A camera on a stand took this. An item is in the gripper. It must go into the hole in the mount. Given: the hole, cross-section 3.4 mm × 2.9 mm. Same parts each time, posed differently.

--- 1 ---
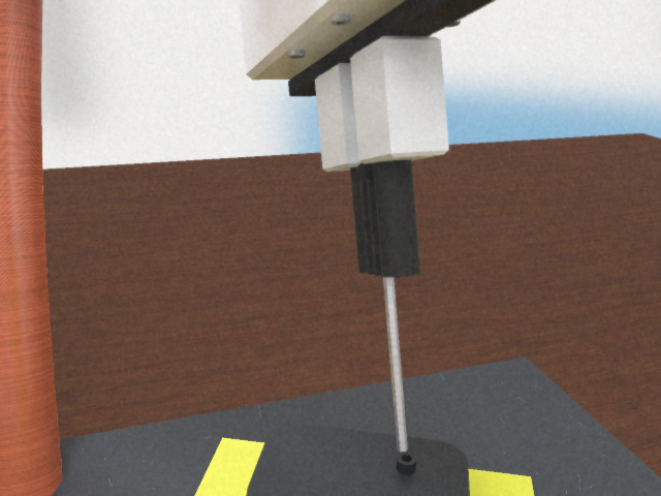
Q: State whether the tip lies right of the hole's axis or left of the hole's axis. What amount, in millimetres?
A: left, 1.4 mm
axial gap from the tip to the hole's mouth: 3.4 mm

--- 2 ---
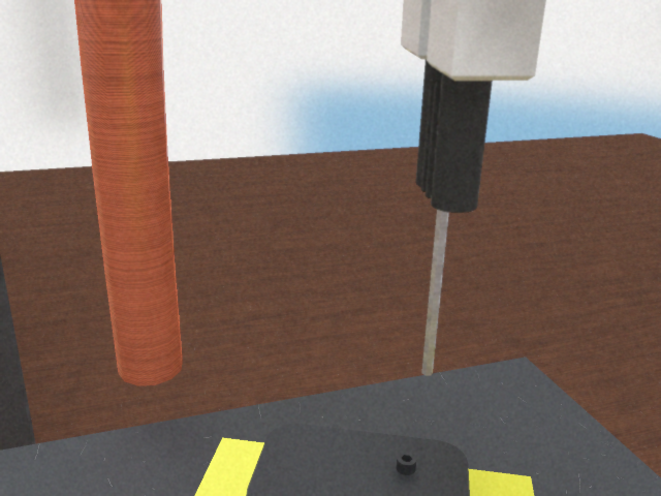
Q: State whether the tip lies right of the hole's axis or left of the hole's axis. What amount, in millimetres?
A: right, 3.5 mm
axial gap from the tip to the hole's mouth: 29.8 mm

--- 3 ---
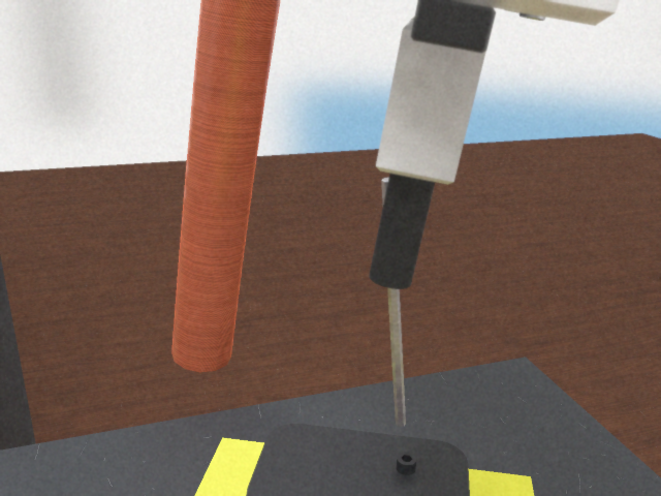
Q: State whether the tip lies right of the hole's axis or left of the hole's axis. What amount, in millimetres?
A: left, 2.5 mm
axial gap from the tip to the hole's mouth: 9.4 mm

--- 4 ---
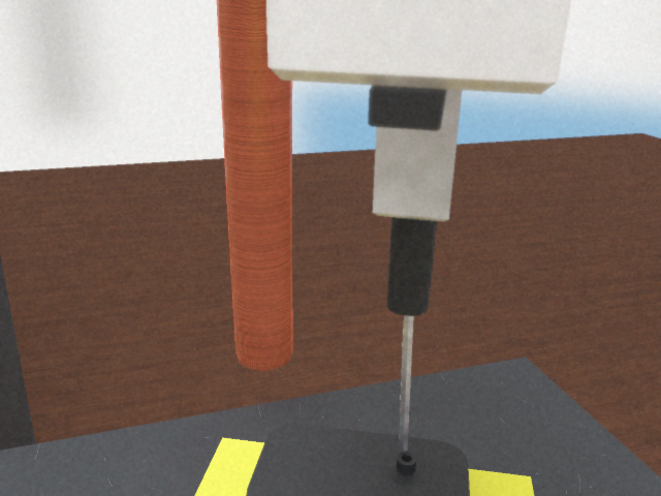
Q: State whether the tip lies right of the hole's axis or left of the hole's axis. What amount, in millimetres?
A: left, 1.4 mm
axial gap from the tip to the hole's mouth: 0.7 mm

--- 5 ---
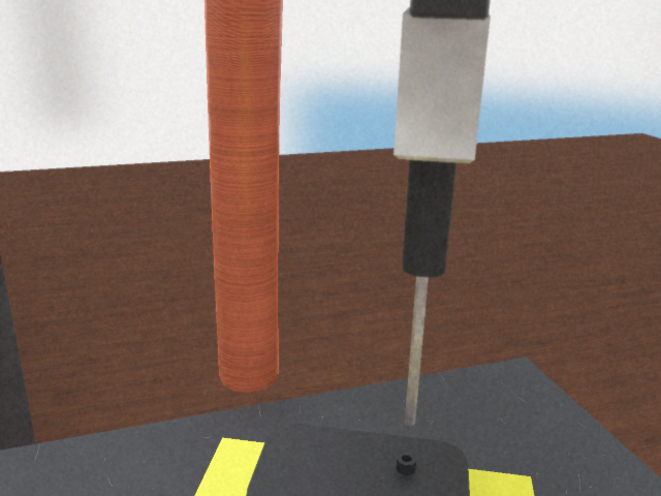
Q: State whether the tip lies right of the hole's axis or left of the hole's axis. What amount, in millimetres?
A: 0.0 mm
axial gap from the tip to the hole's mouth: 12.4 mm

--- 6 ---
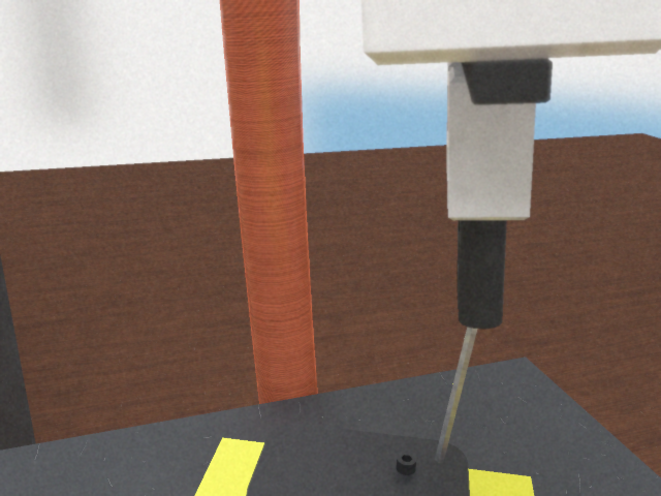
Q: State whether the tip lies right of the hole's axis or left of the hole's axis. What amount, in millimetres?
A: right, 9.3 mm
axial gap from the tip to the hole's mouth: 1.1 mm
